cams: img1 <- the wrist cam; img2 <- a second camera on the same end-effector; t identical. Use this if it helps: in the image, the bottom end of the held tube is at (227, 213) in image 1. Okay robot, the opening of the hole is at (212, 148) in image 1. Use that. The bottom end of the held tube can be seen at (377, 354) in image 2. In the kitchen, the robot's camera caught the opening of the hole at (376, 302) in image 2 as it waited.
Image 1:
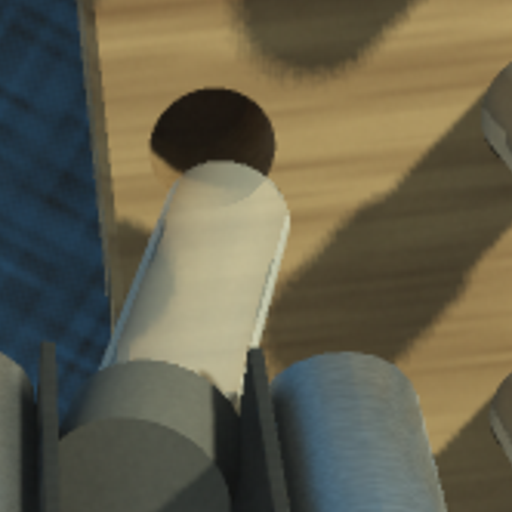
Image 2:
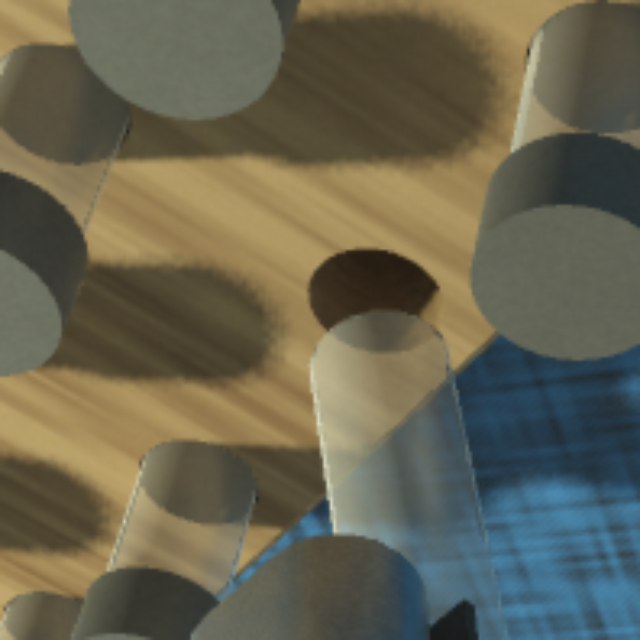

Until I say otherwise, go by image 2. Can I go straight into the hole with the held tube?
No. Swing the held tube's back end 17 degrees to the left, pivoting on its tip. Shift the held tube 1.3 mm to the left and 3.5 mm away from the viewer. Then guide it straight in.
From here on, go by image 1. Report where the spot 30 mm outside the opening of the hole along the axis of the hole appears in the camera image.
(246, 247)
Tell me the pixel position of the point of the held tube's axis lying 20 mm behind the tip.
(195, 312)
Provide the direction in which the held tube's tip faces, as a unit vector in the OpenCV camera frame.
[0.23, -0.49, 0.84]
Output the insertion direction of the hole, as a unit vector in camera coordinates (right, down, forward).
[-0.02, -0.36, 0.93]
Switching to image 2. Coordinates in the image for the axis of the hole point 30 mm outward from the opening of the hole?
(319, 529)
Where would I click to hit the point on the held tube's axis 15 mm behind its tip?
(399, 477)
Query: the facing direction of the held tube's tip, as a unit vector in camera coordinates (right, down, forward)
[-0.12, -0.78, 0.61]
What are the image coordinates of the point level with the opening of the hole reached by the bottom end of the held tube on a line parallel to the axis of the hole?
(395, 279)
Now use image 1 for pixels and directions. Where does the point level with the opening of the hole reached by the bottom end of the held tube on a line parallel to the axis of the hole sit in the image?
(216, 180)
